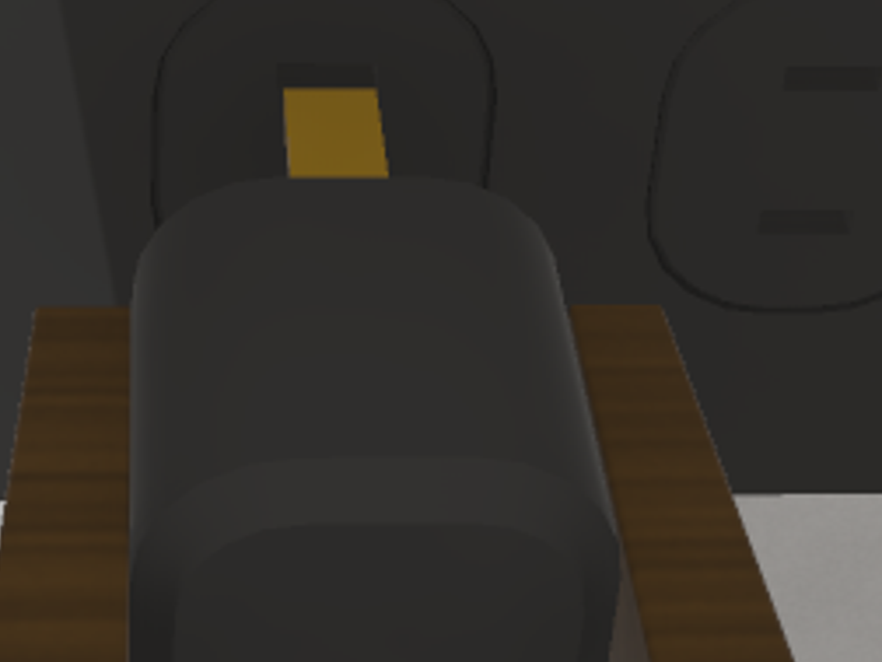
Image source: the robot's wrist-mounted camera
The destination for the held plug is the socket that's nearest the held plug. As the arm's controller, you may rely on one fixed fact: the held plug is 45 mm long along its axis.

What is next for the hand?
It's lined up and straight, so push it straight in.
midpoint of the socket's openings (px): (322, 151)
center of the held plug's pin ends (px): (324, 170)
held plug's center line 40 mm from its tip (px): (369, 598)
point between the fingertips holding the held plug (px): (345, 397)
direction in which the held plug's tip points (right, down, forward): [-0.06, -0.51, 0.86]
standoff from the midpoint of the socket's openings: 2 mm
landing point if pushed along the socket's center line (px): (322, 150)
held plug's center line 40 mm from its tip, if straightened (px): (370, 601)
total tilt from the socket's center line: 0°
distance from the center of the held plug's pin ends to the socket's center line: 0 mm
